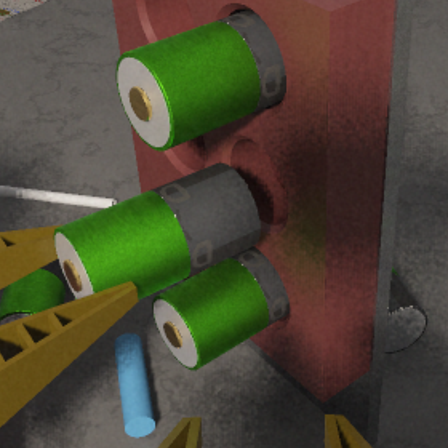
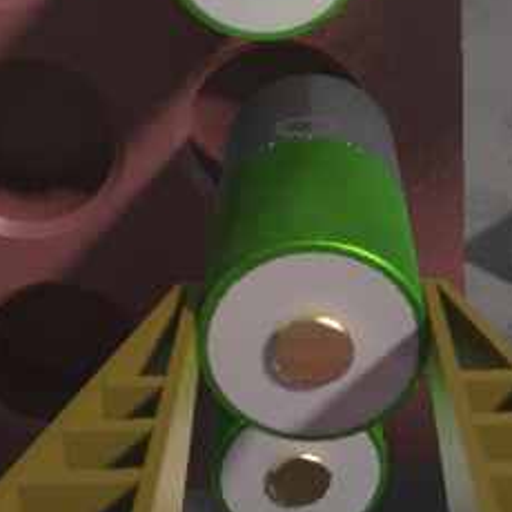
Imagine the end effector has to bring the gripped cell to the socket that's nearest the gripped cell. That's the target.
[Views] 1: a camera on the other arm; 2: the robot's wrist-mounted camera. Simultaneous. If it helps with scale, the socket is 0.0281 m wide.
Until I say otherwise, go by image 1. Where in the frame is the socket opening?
(253, 185)
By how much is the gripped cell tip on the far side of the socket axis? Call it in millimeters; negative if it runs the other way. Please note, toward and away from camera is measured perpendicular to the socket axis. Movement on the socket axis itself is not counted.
-5
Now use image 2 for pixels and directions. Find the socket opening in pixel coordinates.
(273, 131)
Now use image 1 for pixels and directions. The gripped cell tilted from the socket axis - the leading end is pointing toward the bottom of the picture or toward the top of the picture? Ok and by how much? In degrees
Down, 3 deg
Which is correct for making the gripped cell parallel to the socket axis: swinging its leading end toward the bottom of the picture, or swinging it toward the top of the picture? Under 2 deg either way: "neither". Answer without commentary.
Up
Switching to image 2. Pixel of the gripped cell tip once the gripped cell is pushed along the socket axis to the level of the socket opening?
(305, 122)
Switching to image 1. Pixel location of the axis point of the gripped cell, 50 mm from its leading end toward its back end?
(74, 274)
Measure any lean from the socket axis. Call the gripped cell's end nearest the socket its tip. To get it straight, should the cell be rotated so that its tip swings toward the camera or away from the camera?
Away from the camera
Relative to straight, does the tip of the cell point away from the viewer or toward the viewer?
toward
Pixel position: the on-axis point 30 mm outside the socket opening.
(170, 226)
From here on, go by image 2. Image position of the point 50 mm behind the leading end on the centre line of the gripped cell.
(313, 347)
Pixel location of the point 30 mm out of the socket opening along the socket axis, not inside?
(283, 220)
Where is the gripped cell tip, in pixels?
(310, 151)
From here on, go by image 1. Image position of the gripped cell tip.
(235, 204)
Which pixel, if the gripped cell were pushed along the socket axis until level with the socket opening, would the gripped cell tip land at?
(264, 190)
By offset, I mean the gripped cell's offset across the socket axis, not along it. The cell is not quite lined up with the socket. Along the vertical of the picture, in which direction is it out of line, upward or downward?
Downward
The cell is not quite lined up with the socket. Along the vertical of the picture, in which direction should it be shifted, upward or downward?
Upward
